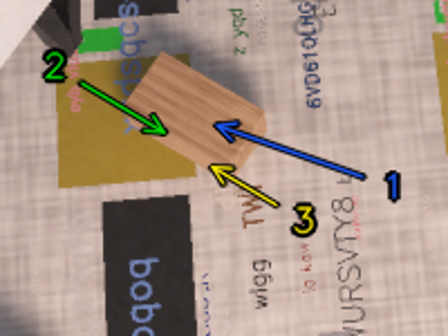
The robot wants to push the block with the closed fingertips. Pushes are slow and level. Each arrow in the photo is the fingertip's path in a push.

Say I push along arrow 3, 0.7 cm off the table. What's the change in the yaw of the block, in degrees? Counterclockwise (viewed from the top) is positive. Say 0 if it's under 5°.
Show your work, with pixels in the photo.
The push goes from (276, 205) to (212, 167).
In the photo, it goes mostly left.
The center of mass is at (196, 117). Projected to the push's height, it's at (197, 121).
The push's line passes below the center of mass.
Pushing left, below the center of mass, turns it clockwise.
Answer: -9
